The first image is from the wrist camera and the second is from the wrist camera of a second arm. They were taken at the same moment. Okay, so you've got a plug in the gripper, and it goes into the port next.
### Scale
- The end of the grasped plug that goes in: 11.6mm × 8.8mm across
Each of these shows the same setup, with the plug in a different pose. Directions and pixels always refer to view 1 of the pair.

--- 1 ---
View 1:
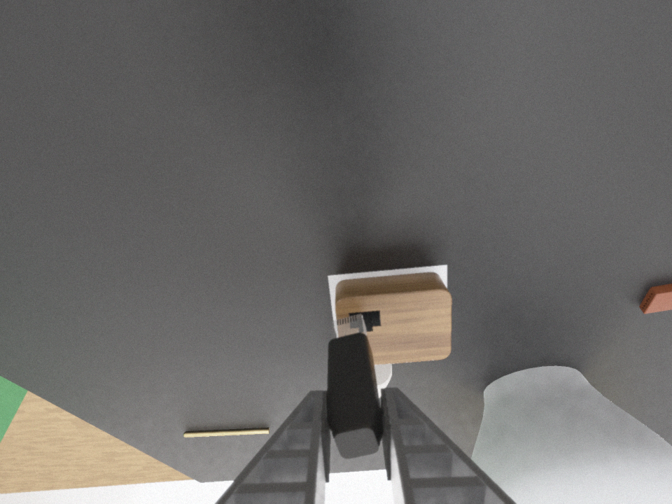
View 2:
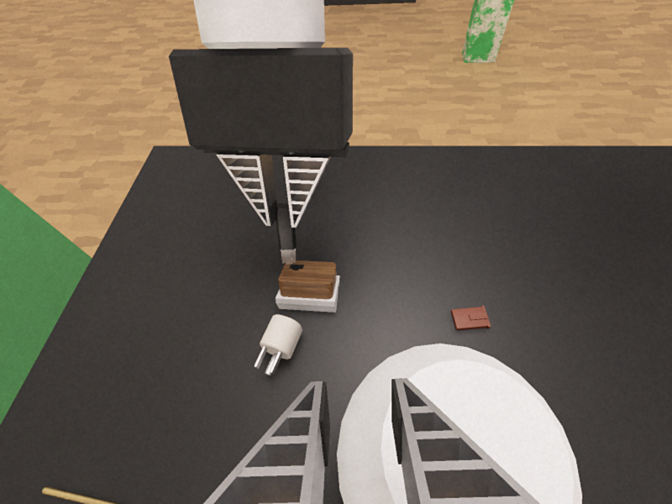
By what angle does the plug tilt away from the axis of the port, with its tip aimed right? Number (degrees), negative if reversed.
-1
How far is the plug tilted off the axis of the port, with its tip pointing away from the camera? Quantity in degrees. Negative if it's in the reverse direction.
-2
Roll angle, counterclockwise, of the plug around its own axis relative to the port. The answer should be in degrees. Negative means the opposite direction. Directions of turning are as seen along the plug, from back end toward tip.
10
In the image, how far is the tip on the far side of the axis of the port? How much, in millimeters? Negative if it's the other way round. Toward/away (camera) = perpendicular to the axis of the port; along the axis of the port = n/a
-1.4
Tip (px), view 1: (349, 324)

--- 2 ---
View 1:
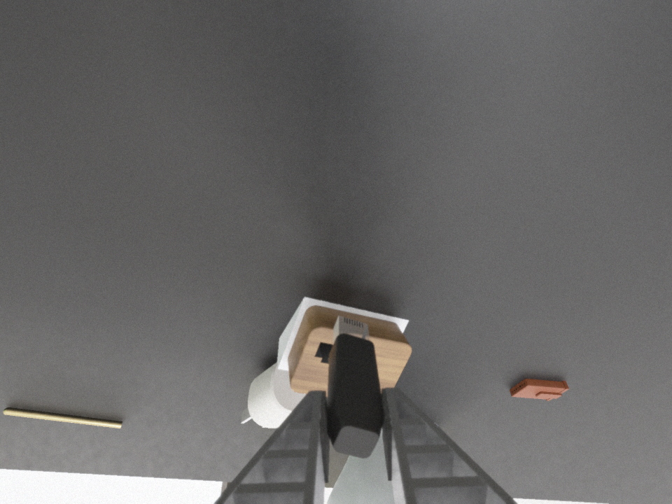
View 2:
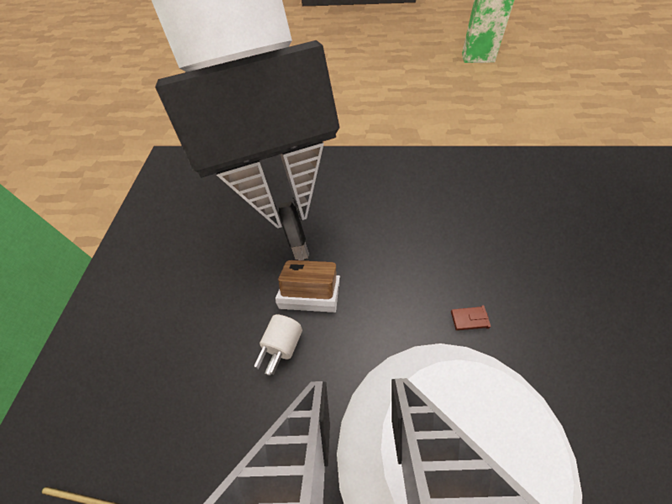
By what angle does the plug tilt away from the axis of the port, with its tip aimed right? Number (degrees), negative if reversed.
11
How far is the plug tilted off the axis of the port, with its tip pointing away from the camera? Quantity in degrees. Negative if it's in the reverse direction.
5
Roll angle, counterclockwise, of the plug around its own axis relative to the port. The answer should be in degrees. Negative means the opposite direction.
2
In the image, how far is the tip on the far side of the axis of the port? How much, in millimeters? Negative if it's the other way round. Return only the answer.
-9.8
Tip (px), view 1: (350, 326)

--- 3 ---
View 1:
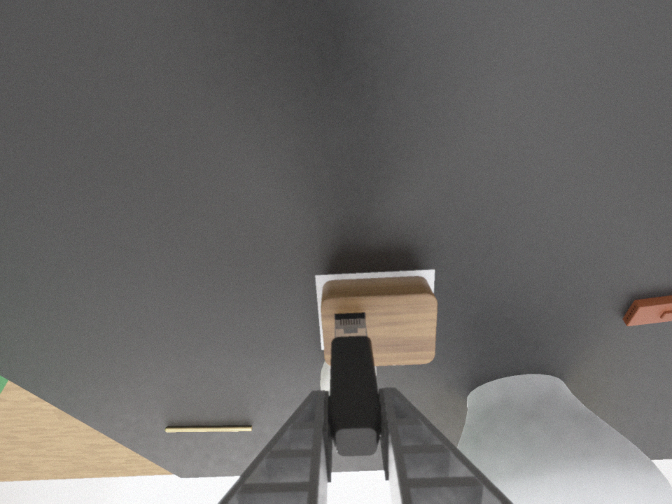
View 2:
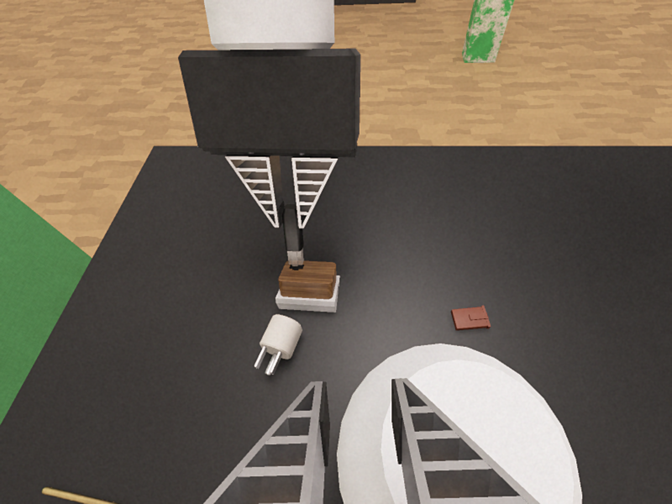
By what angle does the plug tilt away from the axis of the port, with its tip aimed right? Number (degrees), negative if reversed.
0
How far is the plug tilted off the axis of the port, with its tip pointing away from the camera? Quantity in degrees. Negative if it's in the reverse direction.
0
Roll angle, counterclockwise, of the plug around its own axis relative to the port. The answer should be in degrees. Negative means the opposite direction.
0
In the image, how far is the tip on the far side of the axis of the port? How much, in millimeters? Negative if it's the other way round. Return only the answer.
0.0
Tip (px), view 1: (350, 326)

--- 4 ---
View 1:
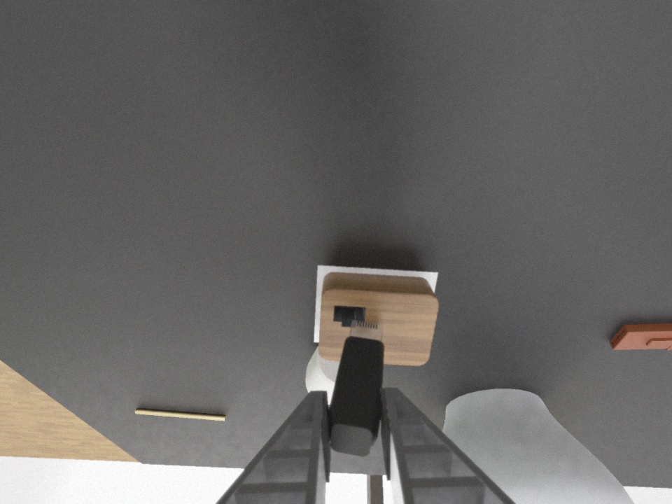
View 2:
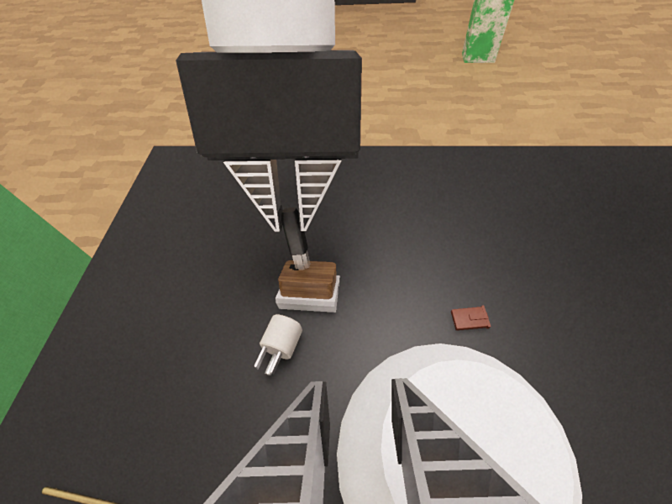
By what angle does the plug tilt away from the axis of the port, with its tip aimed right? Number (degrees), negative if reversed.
8
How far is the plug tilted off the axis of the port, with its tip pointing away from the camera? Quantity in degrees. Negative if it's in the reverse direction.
2
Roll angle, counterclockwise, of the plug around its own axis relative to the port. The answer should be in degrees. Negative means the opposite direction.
-1
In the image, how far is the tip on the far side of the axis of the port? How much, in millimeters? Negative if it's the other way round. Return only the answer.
5.4
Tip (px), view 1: (366, 329)
